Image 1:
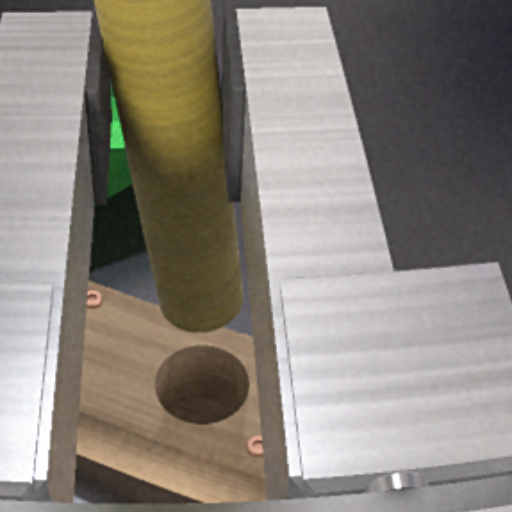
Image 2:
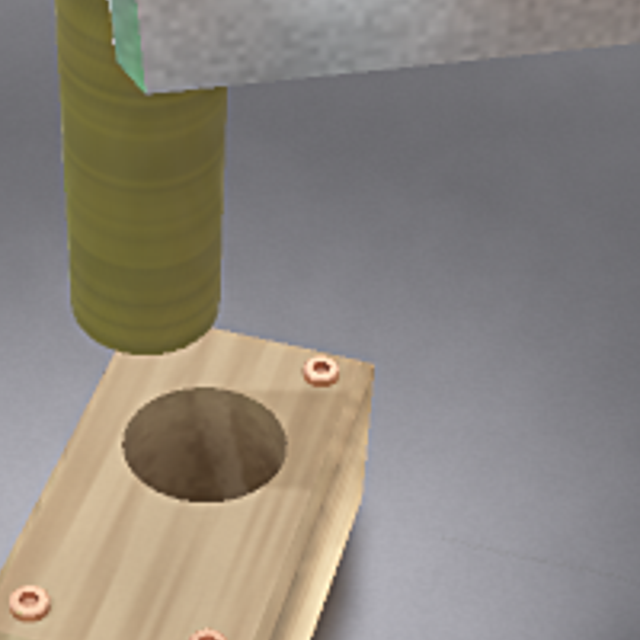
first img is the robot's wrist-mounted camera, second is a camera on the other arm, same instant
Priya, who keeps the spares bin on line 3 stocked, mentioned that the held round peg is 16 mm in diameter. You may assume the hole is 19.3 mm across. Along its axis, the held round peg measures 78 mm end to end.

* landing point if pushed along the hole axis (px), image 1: (199,357)
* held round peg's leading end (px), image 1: (201,298)

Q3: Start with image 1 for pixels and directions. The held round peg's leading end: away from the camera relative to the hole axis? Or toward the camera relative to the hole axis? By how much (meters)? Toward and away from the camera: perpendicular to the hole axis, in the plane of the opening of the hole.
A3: away, 0.0066 m
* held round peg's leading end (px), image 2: (145,300)

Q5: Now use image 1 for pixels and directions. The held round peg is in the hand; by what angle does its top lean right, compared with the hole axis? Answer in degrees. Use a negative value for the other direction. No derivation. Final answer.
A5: -6

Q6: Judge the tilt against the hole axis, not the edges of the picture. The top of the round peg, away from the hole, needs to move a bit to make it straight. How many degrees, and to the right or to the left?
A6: 6° to the right
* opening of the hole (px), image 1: (202,383)
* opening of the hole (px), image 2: (204,443)
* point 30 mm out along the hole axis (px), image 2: (207,238)
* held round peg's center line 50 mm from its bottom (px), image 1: (171,114)
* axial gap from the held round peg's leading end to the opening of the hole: 0.0223 m
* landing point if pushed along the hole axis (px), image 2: (148,449)
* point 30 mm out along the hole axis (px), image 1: (204,303)

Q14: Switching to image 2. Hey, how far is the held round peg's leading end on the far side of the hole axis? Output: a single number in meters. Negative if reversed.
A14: -0.0009

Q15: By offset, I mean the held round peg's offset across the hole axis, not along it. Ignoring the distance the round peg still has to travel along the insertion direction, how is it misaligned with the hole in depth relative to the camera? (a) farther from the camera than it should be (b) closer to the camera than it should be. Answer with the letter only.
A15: b

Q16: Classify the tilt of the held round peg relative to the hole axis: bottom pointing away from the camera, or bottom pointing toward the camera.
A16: away

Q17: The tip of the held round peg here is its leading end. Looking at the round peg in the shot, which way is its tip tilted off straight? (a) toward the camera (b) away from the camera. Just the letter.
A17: b

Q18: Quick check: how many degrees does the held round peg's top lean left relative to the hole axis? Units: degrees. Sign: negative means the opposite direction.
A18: -1

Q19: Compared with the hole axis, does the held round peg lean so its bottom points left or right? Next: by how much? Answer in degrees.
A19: left, 1°
